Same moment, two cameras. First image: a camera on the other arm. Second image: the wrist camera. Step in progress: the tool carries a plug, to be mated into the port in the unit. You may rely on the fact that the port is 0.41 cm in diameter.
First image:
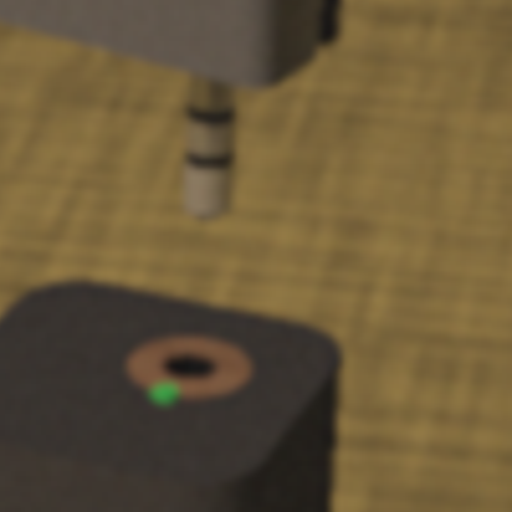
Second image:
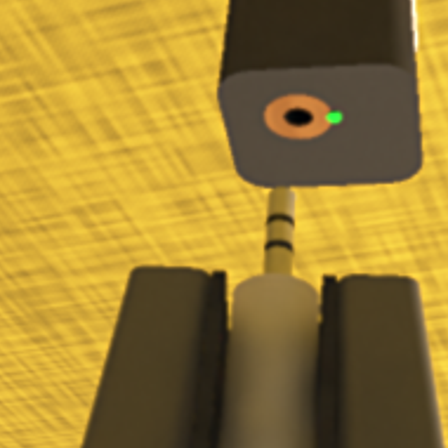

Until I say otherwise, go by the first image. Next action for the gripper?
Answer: Shift the plug 0.9 mm to the left and 1.4 mm nearer to the camera. Then slide it straight in.
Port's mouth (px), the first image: (189, 367)
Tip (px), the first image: (207, 212)
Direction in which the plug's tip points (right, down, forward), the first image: [-0.03, 0.84, 0.54]
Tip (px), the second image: (281, 192)
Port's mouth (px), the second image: (298, 117)
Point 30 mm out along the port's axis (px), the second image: (288, 332)
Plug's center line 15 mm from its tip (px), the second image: (275, 305)
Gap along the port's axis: 11.9 mm
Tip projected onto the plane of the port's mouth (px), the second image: (286, 116)
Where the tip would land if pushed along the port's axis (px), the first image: (202, 358)
